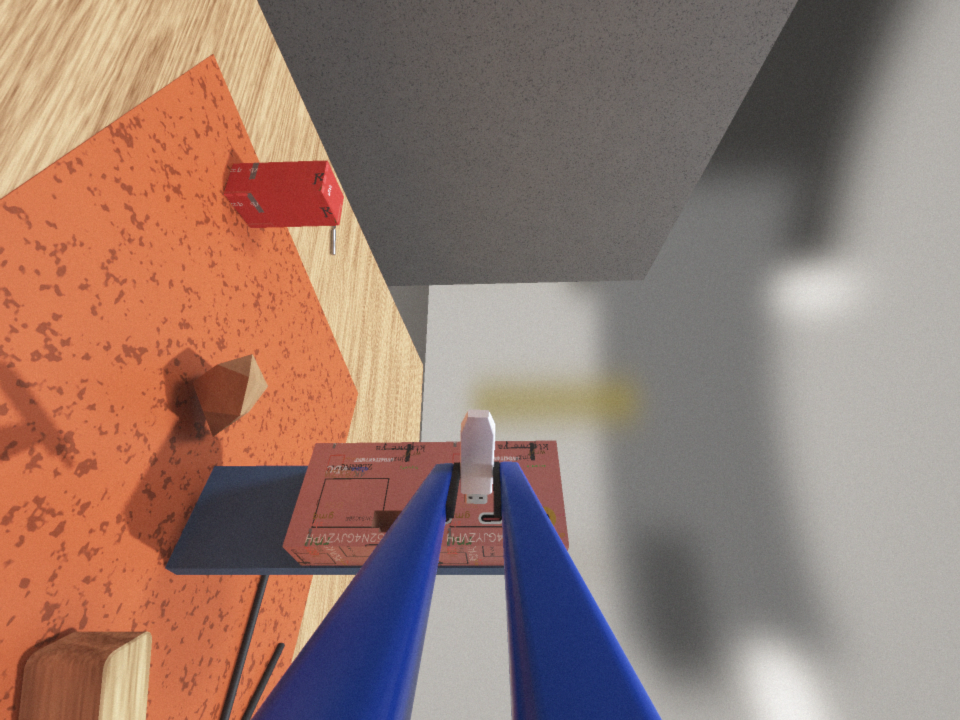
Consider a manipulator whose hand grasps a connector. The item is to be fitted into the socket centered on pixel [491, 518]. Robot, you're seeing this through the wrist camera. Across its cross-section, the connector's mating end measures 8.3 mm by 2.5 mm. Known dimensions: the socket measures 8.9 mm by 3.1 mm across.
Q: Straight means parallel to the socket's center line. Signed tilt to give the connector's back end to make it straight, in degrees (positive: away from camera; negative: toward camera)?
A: -15.2°
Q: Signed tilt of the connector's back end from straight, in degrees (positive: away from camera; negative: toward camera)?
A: +15.2°
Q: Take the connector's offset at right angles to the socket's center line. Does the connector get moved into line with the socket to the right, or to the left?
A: right
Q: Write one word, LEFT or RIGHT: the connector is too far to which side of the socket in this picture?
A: LEFT
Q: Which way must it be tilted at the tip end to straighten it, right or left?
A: right
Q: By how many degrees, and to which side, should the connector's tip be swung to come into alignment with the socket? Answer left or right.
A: 5.1 degrees, right
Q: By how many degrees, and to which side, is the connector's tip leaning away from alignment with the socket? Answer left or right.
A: 5.1 degrees, left
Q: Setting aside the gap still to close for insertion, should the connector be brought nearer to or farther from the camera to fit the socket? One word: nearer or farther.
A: farther
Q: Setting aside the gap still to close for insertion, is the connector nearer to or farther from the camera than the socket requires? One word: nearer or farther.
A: nearer
